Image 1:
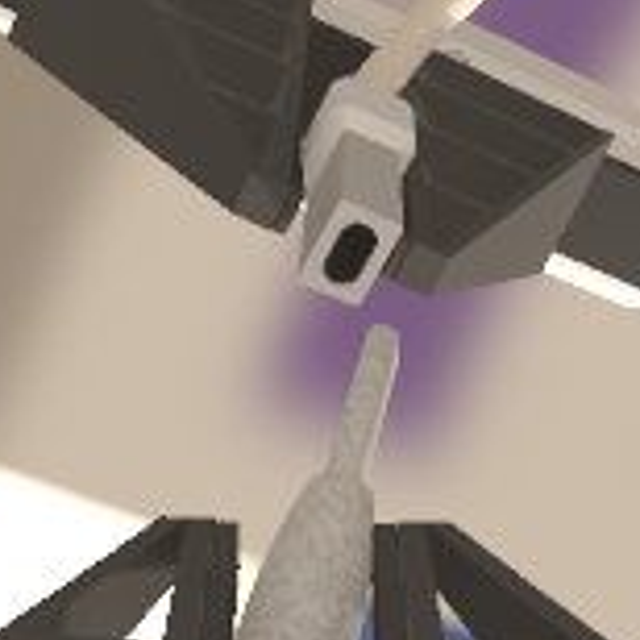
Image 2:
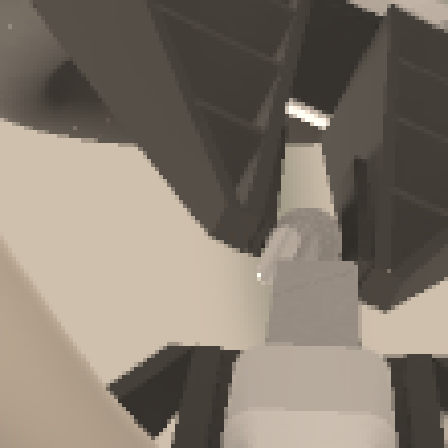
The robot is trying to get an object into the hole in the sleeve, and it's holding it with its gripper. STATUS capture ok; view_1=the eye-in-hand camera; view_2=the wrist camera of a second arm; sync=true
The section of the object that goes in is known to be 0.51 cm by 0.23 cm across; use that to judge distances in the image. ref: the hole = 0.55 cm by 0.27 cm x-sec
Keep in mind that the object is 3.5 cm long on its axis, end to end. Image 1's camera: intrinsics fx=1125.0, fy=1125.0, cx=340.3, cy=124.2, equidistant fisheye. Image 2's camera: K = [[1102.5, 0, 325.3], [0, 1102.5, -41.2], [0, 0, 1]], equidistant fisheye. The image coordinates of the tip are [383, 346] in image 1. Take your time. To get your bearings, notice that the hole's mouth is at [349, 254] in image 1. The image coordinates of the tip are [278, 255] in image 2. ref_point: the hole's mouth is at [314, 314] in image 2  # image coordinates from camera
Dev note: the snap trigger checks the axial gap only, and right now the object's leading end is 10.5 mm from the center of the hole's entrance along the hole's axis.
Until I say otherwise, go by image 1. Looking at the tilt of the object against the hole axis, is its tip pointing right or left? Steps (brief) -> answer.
Tip at [383, 346]
20 mm back along its center line: [311, 592]
If it were straight, that would be at [385, 545]
The difference has a component of 74.6 px left
At about 17.04 px/mm, that's 74.6 / 17.04 = 4.4 mm
Its tail end leans asin(4.4 / 20) = 13° that way, so its tip points right
Answer: Right

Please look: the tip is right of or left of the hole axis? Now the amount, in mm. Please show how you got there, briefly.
Tip at [383, 346], hole at [349, 254]
Gap along the axis ≈ 10.5 mm
Pushed straight in, it lands at [382, 270]
Its miss has a component of 32.9 px right
Scale that way ≈ 12.66 px/mm
Offset = 32.9 / 12.66 = 2.6 mm
Answer: Right, 2.6 mm

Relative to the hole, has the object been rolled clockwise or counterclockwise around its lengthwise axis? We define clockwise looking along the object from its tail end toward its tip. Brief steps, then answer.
Across its tip, its midline runs from [367, 343] to [399, 349]
Matched to the hole, that would run from [368, 339] to [397, 353]
So it's rolled about 24° counterclockwise
Answer: Counterclockwise

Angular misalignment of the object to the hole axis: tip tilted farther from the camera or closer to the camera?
Closer

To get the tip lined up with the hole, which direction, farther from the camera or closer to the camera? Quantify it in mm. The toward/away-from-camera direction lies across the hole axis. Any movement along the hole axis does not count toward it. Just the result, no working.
Closer, 1.4 mm
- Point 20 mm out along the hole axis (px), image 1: [344, 412]
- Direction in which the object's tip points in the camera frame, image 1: [0.24, -0.63, 0.74]
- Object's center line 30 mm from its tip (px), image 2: [310, 242]
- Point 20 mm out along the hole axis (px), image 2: [318, 211]
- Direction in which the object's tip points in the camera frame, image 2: [-0.07, -0.22, -0.97]
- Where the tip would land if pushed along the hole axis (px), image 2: [271, 315]
